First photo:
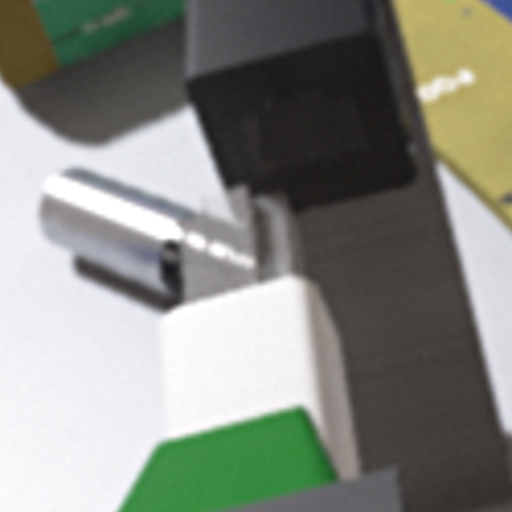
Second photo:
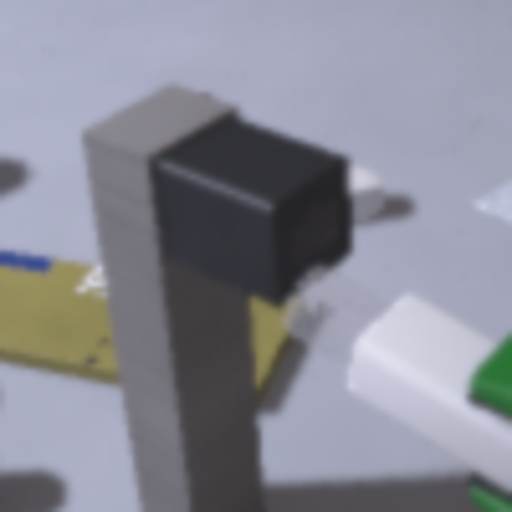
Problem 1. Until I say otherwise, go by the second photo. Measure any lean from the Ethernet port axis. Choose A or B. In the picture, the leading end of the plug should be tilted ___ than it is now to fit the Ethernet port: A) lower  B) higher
A
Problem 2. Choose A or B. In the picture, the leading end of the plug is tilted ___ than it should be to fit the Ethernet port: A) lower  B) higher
B
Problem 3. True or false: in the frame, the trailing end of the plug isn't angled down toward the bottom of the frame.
False
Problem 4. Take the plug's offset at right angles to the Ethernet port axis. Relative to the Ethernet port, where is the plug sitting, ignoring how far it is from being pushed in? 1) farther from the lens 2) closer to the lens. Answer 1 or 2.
2
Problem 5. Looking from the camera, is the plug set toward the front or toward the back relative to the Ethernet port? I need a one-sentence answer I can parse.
It is set toward the front.
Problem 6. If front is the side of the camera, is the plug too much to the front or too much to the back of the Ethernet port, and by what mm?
Too much to the front, 3 mm.
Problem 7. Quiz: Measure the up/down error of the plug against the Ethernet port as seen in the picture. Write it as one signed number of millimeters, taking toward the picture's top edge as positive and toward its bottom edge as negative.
-10 mm
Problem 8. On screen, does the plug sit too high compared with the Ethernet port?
No
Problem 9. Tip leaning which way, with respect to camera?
Toward the camera.
